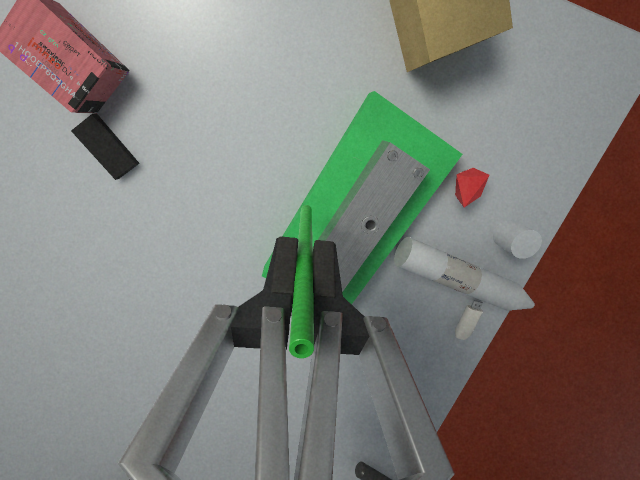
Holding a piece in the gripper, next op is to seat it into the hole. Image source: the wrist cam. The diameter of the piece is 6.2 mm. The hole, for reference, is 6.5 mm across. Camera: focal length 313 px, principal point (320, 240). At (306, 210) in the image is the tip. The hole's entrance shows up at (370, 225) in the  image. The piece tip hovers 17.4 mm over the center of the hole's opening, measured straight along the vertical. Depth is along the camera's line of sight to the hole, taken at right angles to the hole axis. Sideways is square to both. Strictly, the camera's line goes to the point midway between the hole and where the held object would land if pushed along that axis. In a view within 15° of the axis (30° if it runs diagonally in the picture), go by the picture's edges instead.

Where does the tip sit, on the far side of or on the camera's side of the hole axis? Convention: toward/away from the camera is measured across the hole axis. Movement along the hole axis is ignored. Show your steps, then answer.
Tip at (306, 210), hole at (370, 225)
Gap along the axis ≈ 17.4 mm
Pushed straight in, it lands at (306, 202)
Its miss has a component of 44.2 px towards the camera
Scale that way ≈ 1.52 px/mm
Offset = 44.2 / 1.52 = 29.1 mm
=> camera's side

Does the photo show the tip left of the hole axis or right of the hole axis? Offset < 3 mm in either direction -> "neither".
left

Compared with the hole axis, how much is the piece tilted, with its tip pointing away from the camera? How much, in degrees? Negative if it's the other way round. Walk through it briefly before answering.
Tip at (306, 210)
50 mm back along its center line: (305, 247)
If it were straight, that would be at (307, 242)
The difference has a component of 3.7 px away from the camera
At about 2.25 px/mm, that's 3.7 / 2.25 = 1.6 mm
Its tail end leans asin(1.6 / 50) = 2° that way, so its tip points towards the camera
=> -2

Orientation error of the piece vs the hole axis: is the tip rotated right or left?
right

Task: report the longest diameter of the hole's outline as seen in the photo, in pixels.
10

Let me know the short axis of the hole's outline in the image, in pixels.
9

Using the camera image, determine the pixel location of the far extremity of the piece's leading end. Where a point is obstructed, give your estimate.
(308, 215)

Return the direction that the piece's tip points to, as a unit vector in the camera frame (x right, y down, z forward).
[-0.03, -0.40, 0.92]

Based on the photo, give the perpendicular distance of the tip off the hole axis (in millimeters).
43.9
